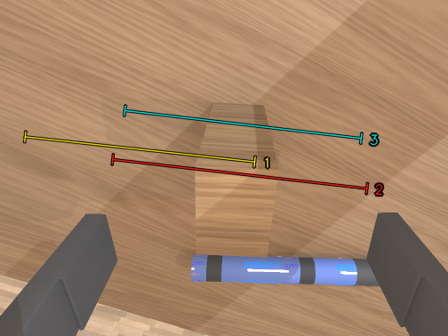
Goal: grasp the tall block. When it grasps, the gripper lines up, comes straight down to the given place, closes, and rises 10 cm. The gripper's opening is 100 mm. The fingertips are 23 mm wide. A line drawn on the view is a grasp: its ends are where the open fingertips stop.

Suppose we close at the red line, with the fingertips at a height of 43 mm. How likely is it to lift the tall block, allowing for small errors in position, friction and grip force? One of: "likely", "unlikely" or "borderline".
likely
